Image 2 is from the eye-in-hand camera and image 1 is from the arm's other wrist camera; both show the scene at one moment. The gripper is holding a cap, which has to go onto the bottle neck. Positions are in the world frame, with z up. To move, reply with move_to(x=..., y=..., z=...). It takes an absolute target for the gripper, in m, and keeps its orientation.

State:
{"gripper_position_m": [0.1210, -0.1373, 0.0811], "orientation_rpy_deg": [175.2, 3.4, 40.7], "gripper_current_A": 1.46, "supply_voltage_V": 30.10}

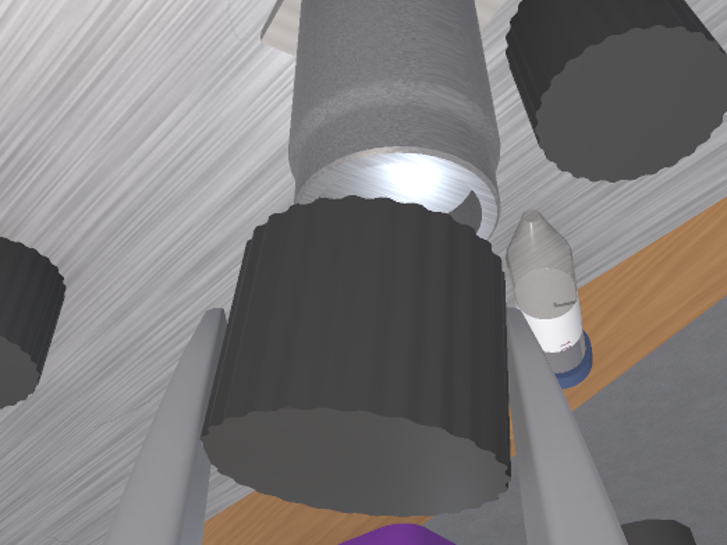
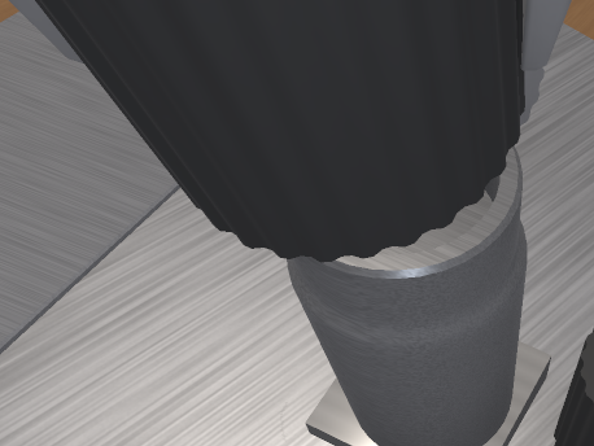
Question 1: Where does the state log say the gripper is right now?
[0.1210, -0.1373, 0.0811]
